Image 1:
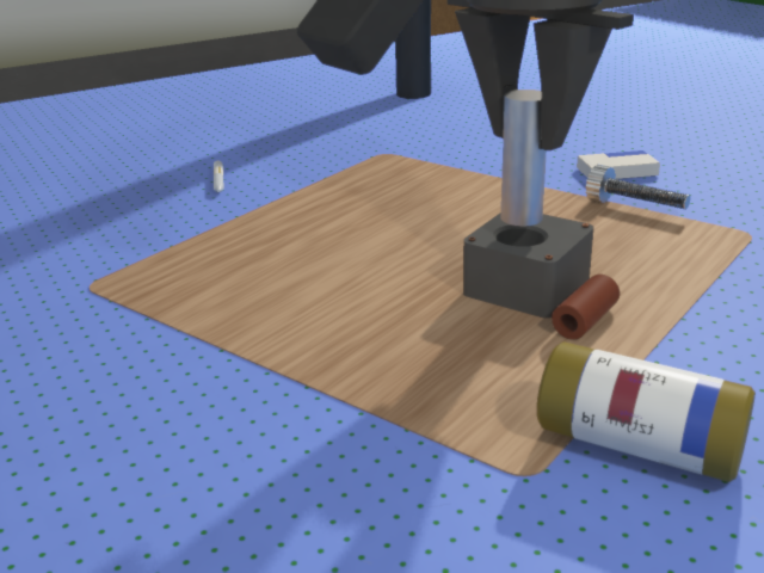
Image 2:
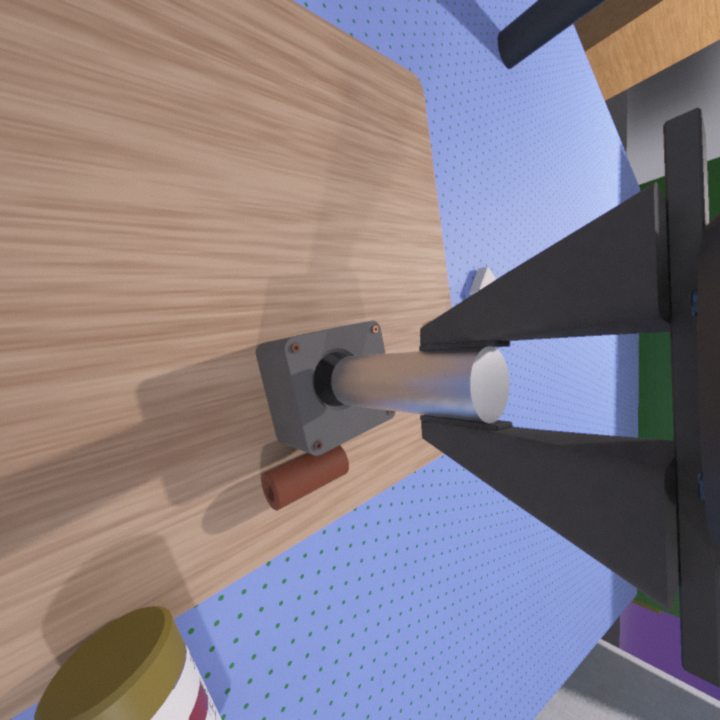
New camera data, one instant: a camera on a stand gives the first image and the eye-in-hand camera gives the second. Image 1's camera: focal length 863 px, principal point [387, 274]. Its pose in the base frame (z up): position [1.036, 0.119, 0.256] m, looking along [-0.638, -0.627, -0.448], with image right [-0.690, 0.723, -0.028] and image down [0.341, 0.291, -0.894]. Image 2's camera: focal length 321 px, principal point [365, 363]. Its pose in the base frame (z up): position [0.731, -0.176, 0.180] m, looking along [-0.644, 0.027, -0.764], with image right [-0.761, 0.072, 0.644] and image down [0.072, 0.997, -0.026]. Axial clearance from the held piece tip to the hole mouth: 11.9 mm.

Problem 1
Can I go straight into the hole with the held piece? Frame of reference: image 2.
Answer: Yes. It's lined up and straight, so push it straight in.

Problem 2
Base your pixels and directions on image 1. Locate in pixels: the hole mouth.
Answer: [520, 235]

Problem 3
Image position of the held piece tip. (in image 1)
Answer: [521, 217]

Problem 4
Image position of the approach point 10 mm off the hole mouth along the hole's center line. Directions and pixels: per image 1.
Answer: [521, 220]

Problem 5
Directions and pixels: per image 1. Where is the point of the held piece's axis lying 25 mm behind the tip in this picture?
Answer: [523, 179]

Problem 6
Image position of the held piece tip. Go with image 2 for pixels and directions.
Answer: [351, 380]

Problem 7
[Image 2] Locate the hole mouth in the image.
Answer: [339, 379]

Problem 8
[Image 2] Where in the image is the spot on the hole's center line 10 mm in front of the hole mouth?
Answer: [350, 379]

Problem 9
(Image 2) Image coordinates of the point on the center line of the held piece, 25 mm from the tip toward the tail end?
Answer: [385, 381]

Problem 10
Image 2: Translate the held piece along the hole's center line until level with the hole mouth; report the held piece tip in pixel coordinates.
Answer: [338, 380]

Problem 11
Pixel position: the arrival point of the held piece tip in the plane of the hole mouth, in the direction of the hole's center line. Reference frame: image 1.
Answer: [520, 235]
